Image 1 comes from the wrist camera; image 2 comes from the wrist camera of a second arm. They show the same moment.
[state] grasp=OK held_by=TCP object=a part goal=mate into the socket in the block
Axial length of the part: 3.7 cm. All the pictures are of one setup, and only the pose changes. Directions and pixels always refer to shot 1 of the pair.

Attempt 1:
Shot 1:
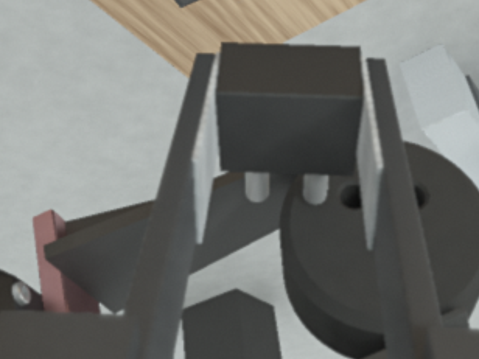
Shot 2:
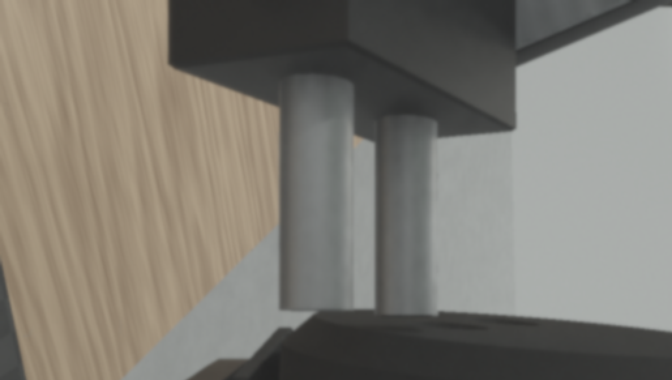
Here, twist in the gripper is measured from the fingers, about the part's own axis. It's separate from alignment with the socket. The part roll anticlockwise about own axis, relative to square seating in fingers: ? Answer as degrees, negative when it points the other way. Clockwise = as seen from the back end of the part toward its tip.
0
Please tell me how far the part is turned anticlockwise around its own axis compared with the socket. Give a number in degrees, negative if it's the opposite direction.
0
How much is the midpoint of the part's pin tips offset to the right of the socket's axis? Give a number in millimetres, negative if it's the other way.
-20.1
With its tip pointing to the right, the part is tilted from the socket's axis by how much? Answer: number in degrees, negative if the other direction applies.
-2
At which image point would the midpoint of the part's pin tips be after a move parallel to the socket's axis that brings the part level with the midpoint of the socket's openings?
[286, 196]

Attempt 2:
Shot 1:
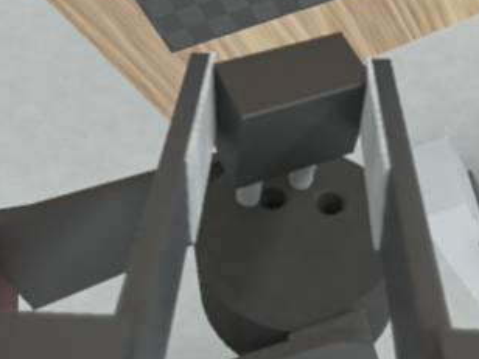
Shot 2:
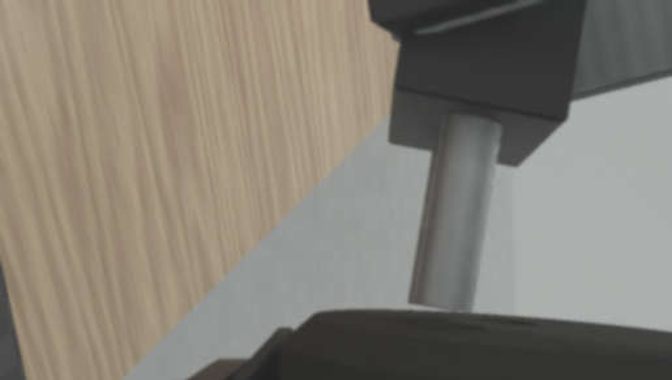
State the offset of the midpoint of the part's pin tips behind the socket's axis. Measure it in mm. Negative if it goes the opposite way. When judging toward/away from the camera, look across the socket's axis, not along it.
1.5
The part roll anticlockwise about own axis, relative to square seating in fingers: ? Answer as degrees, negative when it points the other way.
26
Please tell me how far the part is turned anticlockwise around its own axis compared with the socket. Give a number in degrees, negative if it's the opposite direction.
30
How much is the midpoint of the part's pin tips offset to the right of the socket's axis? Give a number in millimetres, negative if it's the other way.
-5.7
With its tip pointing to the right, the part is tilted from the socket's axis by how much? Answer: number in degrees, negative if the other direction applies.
-5
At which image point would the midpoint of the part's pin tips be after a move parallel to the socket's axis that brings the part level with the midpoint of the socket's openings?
[274, 192]

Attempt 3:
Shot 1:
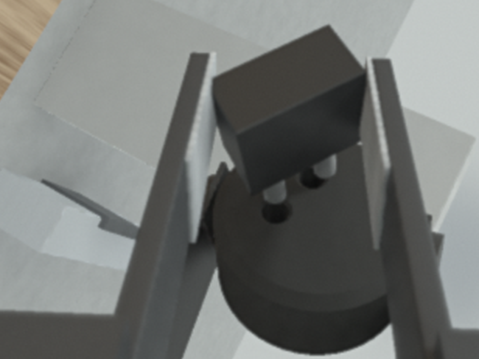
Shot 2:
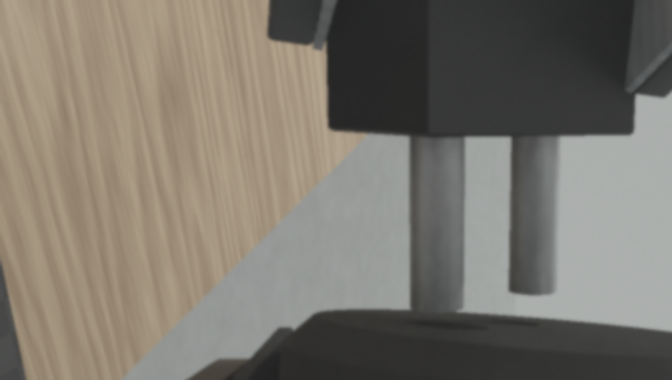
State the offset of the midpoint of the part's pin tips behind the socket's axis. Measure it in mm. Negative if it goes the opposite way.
1.6
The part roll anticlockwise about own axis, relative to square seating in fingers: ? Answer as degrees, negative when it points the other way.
29
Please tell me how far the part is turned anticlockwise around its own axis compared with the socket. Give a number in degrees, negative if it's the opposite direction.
-22
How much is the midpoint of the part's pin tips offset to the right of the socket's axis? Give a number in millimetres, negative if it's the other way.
1.2
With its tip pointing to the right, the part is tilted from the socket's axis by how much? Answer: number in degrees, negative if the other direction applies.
6
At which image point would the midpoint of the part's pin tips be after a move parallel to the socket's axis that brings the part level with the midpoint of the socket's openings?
[299, 187]

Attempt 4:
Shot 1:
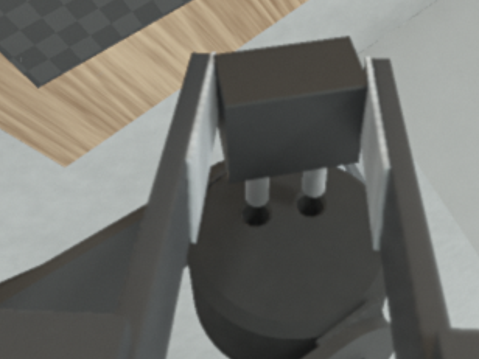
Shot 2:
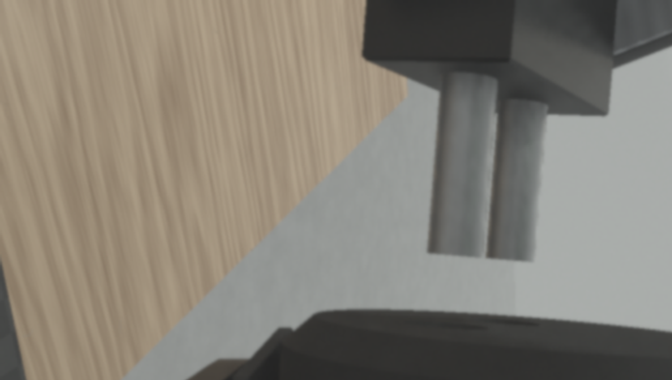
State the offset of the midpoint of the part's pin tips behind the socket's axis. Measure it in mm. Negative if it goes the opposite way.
0.0
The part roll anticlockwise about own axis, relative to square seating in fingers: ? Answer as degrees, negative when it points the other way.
14
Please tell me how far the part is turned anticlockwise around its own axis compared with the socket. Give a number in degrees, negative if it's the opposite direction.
0
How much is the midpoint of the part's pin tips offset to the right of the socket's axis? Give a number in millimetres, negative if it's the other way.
0.4
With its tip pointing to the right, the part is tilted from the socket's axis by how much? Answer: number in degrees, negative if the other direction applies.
0
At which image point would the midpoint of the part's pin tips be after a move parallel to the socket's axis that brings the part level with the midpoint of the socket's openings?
[284, 208]

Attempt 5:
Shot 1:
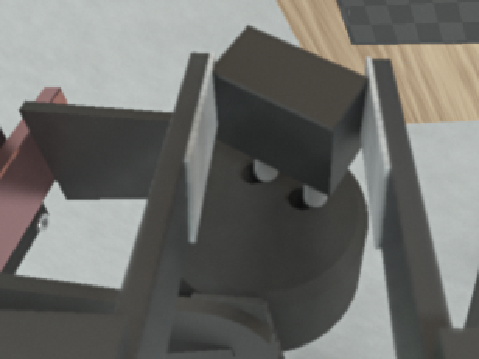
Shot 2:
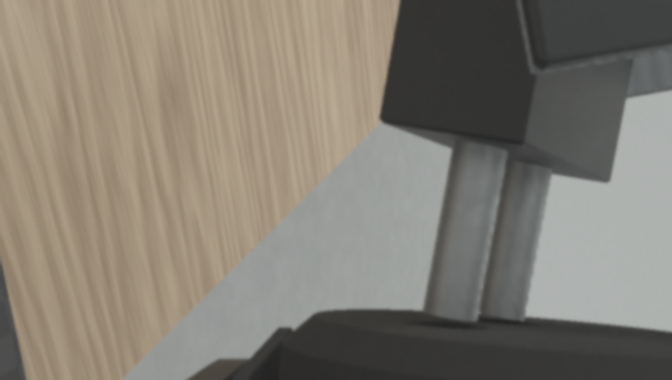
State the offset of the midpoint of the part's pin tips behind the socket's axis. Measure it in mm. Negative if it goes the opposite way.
-0.3
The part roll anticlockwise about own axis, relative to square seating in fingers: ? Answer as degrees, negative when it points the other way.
-30
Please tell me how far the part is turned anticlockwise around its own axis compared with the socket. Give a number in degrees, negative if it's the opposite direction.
1
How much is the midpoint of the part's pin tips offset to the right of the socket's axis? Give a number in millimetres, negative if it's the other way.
2.7
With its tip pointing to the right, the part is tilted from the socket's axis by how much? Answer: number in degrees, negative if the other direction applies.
2
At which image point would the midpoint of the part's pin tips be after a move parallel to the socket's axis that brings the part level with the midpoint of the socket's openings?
[290, 185]

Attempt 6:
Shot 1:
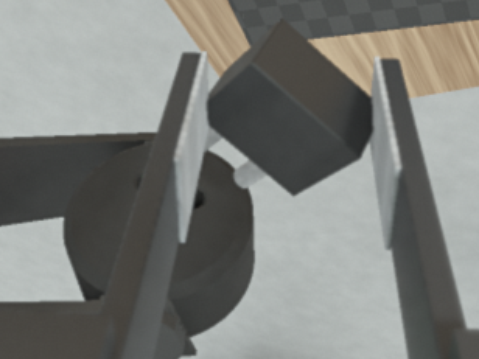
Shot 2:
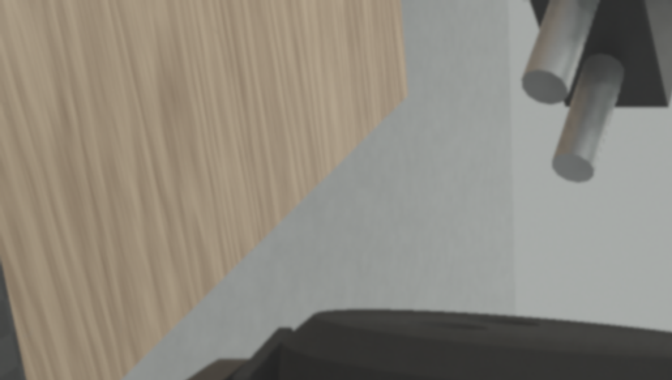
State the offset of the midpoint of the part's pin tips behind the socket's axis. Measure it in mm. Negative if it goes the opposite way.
-9.0
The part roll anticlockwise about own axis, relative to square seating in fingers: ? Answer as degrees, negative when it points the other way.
-26
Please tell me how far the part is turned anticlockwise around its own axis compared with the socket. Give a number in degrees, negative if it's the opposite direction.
0
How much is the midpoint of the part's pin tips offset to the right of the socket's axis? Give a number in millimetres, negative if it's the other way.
12.2
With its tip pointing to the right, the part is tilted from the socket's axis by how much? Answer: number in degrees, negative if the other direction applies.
-28
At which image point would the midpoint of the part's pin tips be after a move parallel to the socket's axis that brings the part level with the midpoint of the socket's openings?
[225, 213]
